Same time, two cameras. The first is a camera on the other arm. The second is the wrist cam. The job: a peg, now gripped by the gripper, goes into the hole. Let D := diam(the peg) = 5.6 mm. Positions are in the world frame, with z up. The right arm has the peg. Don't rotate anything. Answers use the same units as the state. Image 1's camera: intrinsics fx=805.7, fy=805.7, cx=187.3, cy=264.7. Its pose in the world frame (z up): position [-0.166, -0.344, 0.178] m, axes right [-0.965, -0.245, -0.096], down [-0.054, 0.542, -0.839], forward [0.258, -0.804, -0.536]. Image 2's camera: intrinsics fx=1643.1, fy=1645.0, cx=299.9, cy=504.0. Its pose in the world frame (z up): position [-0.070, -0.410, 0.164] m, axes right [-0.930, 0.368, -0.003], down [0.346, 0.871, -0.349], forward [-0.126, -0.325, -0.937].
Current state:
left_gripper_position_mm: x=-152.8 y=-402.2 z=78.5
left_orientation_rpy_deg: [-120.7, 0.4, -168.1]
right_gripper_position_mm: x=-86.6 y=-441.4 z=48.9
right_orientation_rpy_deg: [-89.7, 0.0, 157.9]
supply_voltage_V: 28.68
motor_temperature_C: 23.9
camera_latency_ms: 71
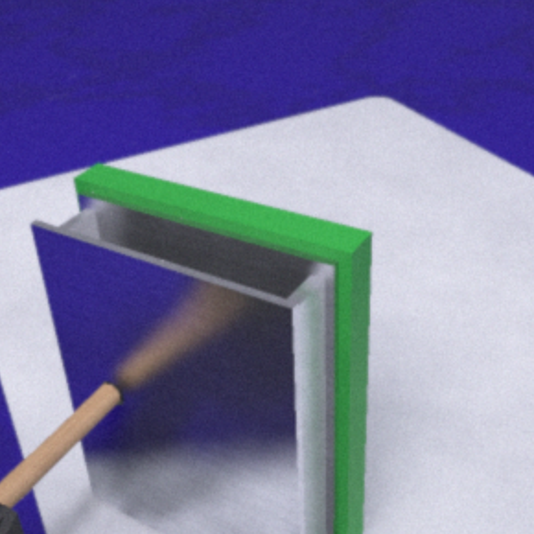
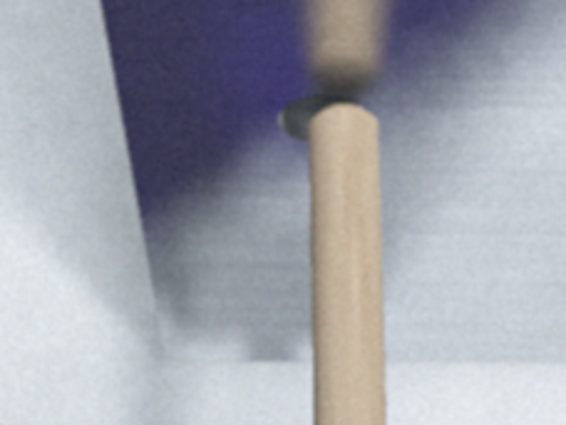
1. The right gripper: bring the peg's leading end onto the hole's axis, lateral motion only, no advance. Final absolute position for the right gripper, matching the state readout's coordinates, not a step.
x=-85.0 y=-442.0 z=46.5

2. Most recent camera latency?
71 ms
